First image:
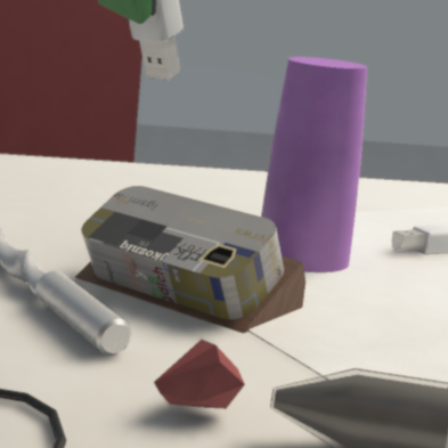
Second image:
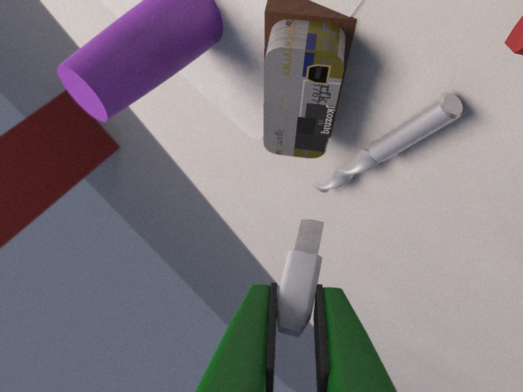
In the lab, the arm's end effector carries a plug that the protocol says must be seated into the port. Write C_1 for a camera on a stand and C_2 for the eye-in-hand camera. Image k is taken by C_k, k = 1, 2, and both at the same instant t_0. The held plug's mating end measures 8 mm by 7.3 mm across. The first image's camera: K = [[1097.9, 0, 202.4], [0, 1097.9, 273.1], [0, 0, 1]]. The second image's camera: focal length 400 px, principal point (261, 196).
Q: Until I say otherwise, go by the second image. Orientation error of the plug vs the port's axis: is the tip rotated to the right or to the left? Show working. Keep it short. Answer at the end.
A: Tip at (312, 225)
30 mm back along its center line: (292, 316)
If it were straight, that would be at (303, 317)
The difference has a component of 10.8 px to the left
At about 3.53 px/mm, that's 10.8 / 3.53 = 3.1 mm
Its back end leans asin(3.1 / 30) = 6° that way, so its tip points to the right
Answer: Right
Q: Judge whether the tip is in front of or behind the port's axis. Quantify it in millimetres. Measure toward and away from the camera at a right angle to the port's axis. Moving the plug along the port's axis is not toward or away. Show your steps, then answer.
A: The second image: tip at (312, 225), port at (318, 74)
The first image: tip at (165, 73), port at (219, 255)
Let g be the gap along the axis, d the offset away from the second image's camera, and s the offset to the right in the second image
s ≈ 3.4 mm
In the second image it looks 46.7 mm out along the axis: 0.65 g + 0.76 d - 0.01 s = 46.7
In the first image it looks -3.4 mm across the axis (right is positive): -0.77 d - 0.64 s = -3.4
Solving: g = 70.0 mm, d = 1.6 mm
Answer: Behind, 1.6 mm
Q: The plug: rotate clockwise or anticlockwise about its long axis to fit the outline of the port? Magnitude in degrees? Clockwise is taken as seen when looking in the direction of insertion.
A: Clockwise, 2°
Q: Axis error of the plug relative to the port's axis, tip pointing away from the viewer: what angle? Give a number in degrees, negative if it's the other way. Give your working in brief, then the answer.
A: Tip at (312, 225)
30 mm back along its center line: (292, 316)
If it were straight, that would be at (303, 317)
The difference has a component of 0.6 px away from the viewer
At about 0.99 px/mm, that's 0.6 / 0.99 = 0.6 mm
Its back end leans asin(0.6 / 30) = 1° that way, so its tip points toward the viewer
Answer: -1
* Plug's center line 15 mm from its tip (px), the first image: (156, 24)
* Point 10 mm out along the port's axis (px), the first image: (214, 231)
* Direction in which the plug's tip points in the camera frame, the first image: [0.15, 0.82, 0.55]
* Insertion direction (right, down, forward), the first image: [0.19, 0.76, 0.63]
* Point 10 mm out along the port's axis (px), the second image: (316, 91)
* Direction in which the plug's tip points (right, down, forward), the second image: [0.25, -0.83, 0.49]
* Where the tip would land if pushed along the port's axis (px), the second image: (326, 77)
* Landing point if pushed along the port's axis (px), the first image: (210, 260)
